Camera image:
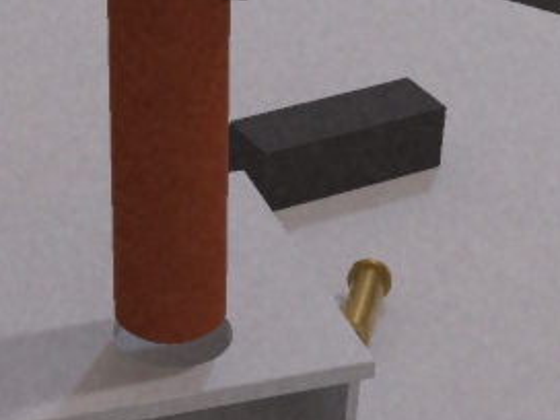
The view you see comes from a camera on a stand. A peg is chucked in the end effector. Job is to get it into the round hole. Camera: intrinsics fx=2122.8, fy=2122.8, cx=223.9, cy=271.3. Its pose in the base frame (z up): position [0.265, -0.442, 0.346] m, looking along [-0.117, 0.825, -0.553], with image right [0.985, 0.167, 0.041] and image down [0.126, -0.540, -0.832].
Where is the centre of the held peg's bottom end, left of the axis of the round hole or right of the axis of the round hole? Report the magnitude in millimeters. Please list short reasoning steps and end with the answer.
Tip at (170, 316), round hole at (173, 332)
Gap along the axis ≈ 7.4 mm
Pushed straight in, it lands at (169, 341)
Its miss has a component of 3.3 px left
Scale that way ≈ 4.07 px/mm
Offset = 3.3 / 4.07 = 0.8 mm
Final answer: left, 0.8 mm
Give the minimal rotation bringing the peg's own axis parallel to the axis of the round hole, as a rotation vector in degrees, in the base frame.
[0, 2, 0]
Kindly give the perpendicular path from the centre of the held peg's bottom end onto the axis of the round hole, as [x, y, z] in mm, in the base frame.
[0.1, 4.2, 0.0]
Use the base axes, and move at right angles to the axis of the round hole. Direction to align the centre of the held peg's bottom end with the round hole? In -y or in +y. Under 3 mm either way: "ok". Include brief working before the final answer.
Move right ≈ 0.8 mm, along [0.99, 0.17, 0.00]
Move away from the camera ≈ 4.1 mm, along [-0.17, 0.99, 0.00]
y: 0.8 × 0.17 + 4.1 × 0.99 = 4.2 mm
Final answer: +y
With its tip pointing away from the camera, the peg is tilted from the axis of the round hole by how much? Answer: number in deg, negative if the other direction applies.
-1
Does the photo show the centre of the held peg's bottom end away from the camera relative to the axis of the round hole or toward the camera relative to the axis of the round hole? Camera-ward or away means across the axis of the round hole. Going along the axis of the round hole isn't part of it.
toward
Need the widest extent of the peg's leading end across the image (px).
95 px
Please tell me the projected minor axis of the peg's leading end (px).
54 px
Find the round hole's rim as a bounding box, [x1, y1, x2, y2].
[113, 298, 232, 367]
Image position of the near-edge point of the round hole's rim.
(171, 367)
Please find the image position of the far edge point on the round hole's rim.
(174, 298)
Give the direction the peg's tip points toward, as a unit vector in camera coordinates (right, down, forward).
[-0.01, 0.84, 0.55]
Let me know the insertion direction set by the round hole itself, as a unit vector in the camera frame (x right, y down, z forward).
[-0.04, 0.83, 0.55]
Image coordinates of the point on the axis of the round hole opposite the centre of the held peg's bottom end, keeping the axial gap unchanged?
(173, 307)
